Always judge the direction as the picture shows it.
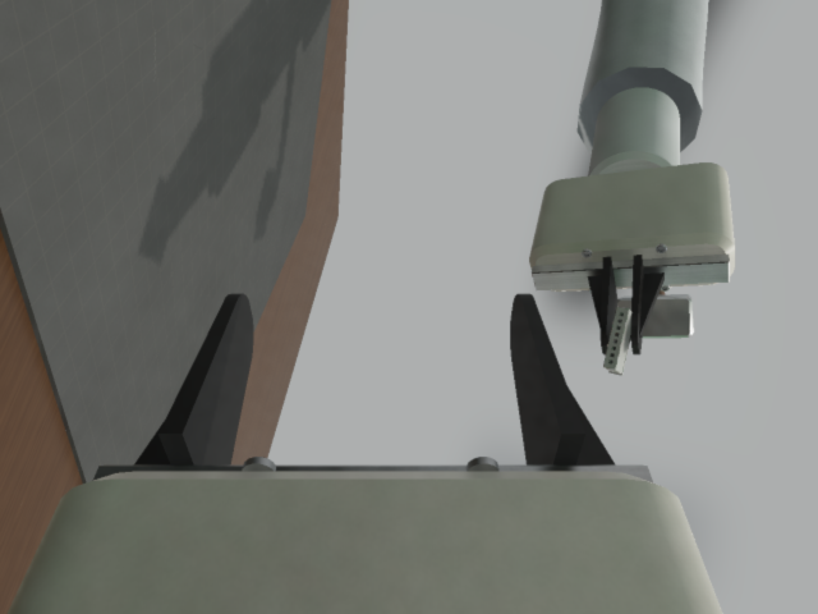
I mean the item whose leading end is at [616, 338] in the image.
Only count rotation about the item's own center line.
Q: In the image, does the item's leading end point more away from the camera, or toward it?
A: Toward
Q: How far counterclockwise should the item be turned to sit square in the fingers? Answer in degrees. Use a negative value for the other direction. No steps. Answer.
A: 13
